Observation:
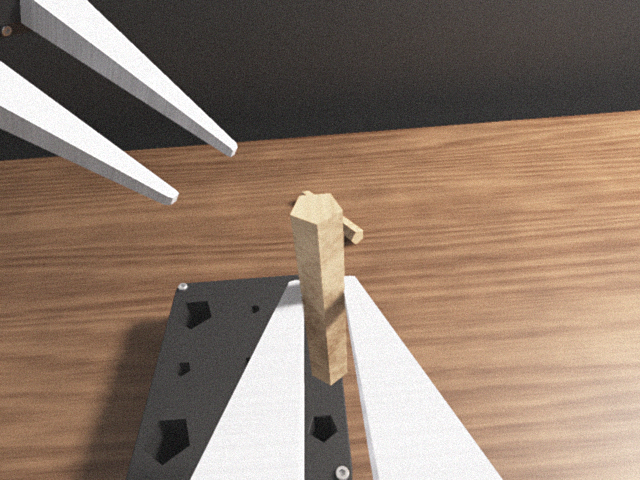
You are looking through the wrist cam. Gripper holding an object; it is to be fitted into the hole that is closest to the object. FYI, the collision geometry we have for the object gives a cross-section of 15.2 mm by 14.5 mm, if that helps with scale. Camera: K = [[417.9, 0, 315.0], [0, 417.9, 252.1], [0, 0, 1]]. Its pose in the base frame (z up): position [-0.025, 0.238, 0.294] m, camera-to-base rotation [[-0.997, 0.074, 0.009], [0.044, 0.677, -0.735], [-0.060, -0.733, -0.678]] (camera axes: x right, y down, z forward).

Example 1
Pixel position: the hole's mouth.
(322,427)
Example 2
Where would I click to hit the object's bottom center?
(329,368)
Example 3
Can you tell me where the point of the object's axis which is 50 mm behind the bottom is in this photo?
(323,292)
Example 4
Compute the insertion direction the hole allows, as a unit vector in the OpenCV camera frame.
[0.06, 0.73, 0.68]
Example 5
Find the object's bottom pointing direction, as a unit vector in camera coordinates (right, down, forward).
[0.07, 0.73, 0.68]
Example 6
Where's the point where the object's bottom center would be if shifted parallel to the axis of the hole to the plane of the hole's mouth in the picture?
(334,436)
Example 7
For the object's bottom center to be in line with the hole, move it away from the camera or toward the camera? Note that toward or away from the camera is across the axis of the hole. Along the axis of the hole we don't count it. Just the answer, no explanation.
away
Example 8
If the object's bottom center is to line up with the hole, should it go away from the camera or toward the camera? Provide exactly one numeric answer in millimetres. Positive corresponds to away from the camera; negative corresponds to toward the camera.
5
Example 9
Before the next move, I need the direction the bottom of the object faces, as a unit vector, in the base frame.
[-0.01, 0.00, -1.00]
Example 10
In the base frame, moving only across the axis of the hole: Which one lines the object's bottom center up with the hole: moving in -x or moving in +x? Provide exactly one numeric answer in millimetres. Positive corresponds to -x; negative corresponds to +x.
-6
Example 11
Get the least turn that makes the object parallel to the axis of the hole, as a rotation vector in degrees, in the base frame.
[0, 0, 0]
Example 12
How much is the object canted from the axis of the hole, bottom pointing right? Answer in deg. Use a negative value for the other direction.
0.4
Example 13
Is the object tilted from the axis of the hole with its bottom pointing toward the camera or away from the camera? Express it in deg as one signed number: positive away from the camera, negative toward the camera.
0.2
